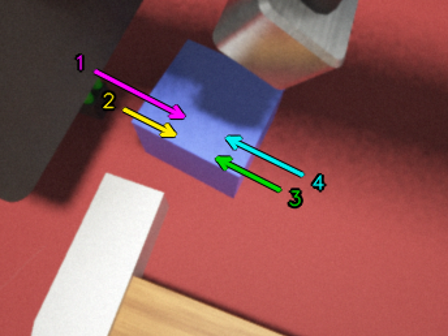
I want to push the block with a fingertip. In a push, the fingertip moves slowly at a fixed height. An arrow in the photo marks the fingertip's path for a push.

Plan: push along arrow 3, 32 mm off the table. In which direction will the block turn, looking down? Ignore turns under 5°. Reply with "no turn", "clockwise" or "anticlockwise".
clockwise
